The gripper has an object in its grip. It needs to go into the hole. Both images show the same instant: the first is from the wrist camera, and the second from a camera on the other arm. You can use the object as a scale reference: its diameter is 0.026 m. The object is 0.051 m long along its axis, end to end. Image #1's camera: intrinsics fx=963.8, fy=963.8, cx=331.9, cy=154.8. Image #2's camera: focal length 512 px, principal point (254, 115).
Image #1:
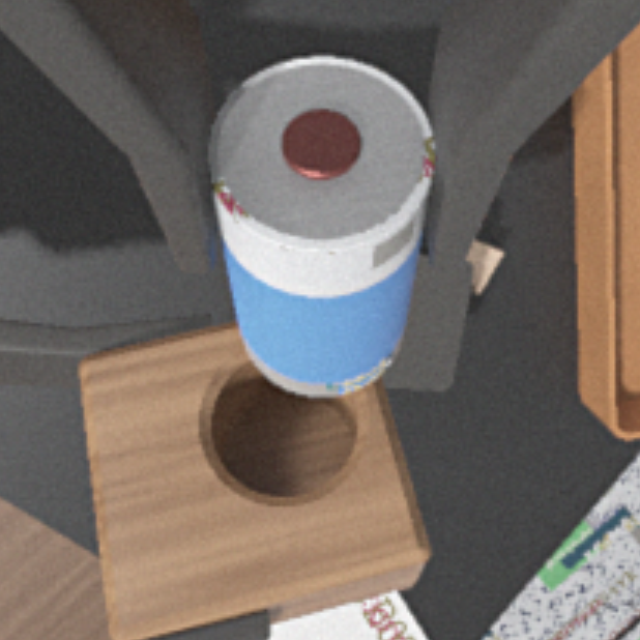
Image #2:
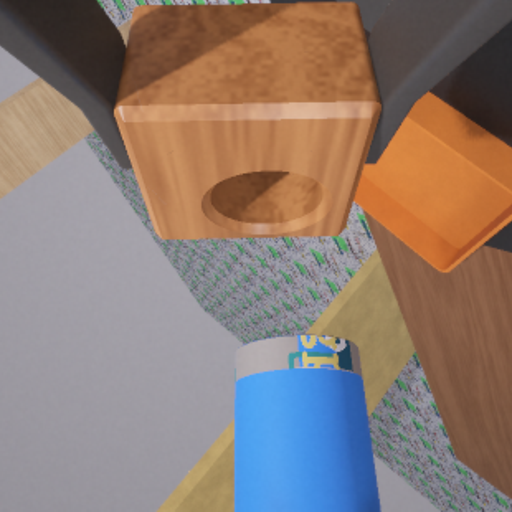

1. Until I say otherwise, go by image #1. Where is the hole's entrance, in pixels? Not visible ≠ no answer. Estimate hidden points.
(284, 417)
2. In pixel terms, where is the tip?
(322, 316)
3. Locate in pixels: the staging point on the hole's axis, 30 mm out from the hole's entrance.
(277, 360)
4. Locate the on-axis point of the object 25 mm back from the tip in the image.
(322, 245)
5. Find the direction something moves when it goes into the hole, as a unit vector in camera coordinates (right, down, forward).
[-0.01, 0.53, 0.85]
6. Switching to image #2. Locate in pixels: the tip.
(296, 350)
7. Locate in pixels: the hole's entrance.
(266, 205)
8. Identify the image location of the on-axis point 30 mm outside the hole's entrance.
(272, 340)
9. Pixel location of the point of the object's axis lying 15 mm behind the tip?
(302, 433)
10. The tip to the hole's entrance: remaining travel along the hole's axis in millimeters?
29.9 mm
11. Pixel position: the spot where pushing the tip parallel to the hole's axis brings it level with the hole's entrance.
(287, 222)
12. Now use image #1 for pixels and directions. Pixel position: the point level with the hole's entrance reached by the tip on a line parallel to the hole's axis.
(323, 379)
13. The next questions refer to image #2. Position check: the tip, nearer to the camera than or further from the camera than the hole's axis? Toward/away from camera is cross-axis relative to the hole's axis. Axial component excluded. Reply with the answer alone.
further
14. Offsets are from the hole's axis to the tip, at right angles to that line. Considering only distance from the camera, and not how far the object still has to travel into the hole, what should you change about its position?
Move it closer to the camera
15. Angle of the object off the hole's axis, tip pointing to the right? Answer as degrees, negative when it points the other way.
0
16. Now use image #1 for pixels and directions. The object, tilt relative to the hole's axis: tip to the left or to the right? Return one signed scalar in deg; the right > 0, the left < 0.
0
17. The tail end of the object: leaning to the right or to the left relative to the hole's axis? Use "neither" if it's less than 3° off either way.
neither
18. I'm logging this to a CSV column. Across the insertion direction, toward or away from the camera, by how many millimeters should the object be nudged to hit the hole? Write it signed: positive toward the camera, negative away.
6.6
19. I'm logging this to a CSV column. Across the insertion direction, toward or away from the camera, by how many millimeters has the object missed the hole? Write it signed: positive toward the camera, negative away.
-6.6
